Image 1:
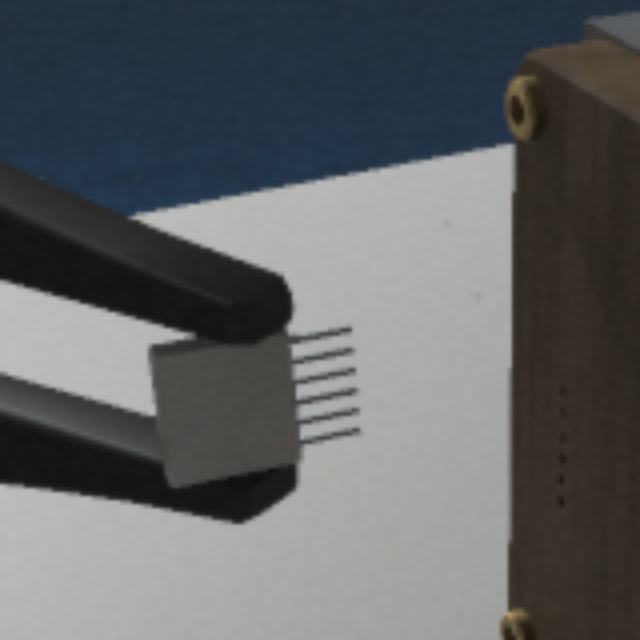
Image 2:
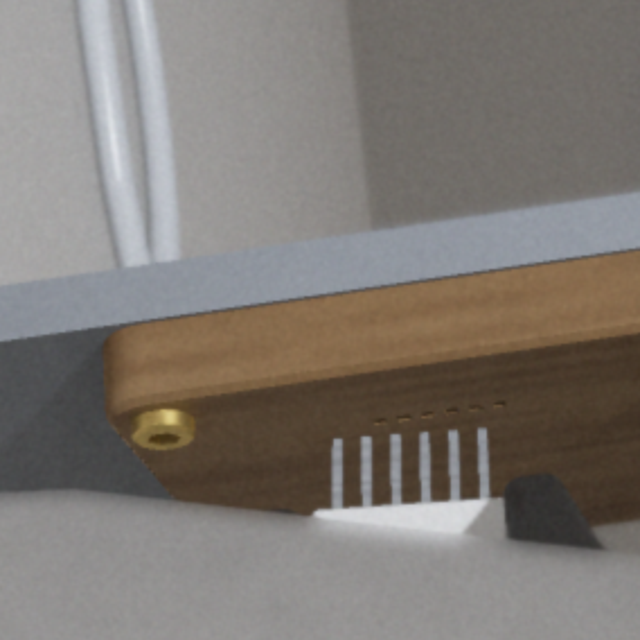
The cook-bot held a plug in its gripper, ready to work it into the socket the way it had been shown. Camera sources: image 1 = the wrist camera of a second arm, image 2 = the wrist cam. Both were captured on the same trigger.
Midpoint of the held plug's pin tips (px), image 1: [355, 379]
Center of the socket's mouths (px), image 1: [562, 448]
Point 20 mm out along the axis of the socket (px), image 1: [385, 483]
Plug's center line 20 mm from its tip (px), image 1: [183, 413]
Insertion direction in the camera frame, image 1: [0.94, -0.21, 0.26]
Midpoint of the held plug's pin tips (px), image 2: [410, 435]
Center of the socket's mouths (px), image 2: [439, 412]
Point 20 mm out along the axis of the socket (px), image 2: [461, 595]
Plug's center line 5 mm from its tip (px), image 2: [411, 487]
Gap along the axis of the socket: 13 mm
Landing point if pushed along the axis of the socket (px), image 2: [395, 304]
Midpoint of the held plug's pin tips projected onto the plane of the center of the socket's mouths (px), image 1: [459, 360]

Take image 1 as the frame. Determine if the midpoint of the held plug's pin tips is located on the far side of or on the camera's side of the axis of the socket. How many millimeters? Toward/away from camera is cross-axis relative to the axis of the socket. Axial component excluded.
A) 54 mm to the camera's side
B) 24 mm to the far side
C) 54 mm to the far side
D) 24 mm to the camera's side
B

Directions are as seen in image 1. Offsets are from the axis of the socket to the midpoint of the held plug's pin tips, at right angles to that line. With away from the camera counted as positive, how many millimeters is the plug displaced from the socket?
24 mm

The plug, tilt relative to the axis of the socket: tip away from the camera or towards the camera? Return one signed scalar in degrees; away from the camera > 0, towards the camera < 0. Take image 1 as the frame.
-8

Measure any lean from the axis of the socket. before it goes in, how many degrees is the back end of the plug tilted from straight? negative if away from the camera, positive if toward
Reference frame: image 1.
-8°

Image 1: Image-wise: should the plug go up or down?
Down

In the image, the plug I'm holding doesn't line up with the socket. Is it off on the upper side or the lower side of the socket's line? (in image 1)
upper

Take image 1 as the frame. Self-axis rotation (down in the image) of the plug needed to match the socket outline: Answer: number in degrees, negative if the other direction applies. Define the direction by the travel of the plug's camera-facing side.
-2
